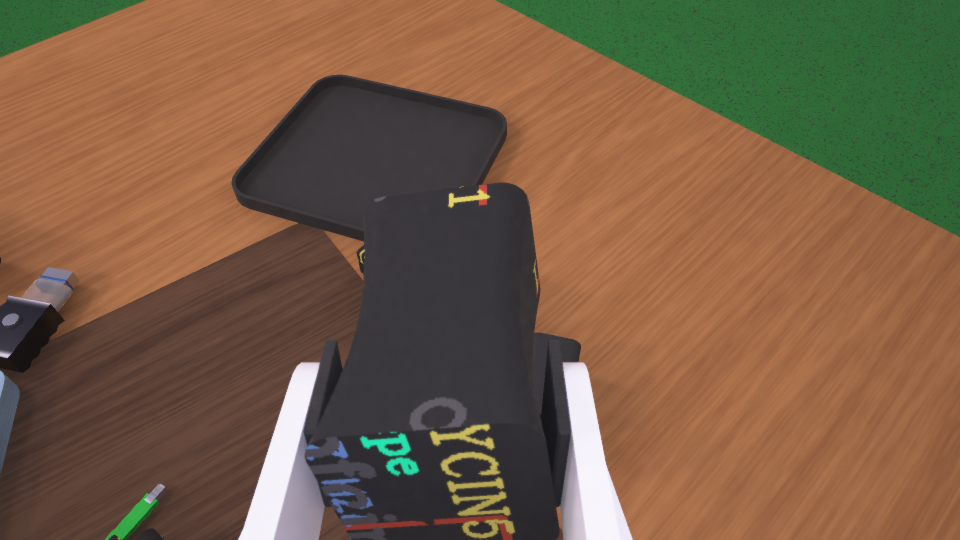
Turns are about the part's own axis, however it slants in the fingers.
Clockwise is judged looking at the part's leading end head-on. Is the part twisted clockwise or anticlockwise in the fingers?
Clockwise
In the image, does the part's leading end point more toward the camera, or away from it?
Away
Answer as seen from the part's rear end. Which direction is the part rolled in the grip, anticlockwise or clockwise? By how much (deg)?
8.8° anticlockwise
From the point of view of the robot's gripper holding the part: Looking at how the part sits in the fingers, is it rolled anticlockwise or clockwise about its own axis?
Anticlockwise
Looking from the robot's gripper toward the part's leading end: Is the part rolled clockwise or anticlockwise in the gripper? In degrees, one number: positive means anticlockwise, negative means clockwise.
8.8
